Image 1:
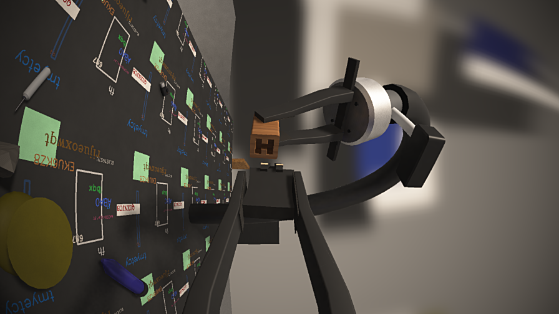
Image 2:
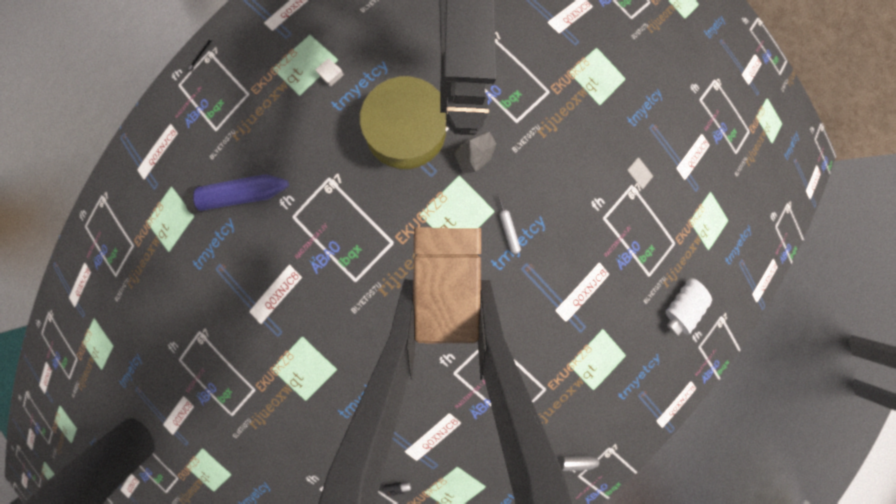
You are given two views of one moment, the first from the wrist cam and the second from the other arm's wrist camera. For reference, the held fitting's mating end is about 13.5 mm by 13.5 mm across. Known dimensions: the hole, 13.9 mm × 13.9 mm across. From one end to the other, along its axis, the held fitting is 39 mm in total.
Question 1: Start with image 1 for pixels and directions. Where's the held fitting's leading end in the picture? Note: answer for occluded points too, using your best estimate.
(272, 167)
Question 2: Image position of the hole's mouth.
(264, 146)
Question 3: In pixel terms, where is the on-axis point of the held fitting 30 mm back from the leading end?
(268, 200)
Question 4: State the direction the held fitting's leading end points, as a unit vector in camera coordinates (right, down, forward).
[0.04, -0.57, 0.82]
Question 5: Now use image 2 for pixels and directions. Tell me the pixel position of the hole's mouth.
(447, 228)
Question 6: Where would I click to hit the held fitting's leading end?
(465, 131)
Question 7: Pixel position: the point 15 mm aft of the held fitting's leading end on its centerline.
(465, 93)
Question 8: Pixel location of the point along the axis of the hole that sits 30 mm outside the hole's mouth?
(448, 145)
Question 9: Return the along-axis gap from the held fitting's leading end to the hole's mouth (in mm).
34 mm
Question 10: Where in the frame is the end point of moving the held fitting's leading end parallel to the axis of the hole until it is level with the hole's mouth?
(465, 228)
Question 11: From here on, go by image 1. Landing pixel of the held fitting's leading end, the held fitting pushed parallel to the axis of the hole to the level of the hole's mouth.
(272, 140)
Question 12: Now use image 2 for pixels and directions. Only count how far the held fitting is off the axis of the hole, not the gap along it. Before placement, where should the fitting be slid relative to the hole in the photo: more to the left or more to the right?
It should be slid more to the left.
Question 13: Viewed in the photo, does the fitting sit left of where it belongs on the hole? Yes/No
No
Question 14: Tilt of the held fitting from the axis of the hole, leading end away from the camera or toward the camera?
toward
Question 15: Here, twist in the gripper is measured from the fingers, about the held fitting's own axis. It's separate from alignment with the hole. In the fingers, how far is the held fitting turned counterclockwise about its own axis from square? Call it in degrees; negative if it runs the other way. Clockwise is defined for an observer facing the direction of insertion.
0
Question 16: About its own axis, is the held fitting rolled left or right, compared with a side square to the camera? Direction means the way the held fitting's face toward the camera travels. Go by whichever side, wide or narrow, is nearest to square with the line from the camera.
right
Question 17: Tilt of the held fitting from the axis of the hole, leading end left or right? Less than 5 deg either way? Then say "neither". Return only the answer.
neither
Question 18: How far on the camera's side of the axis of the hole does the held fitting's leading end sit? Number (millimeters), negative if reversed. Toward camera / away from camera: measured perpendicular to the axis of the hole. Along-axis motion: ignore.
6
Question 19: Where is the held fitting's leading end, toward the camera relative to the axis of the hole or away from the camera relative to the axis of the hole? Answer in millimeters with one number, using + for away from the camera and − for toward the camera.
-6
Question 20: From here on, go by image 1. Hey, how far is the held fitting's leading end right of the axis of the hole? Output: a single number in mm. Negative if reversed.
6
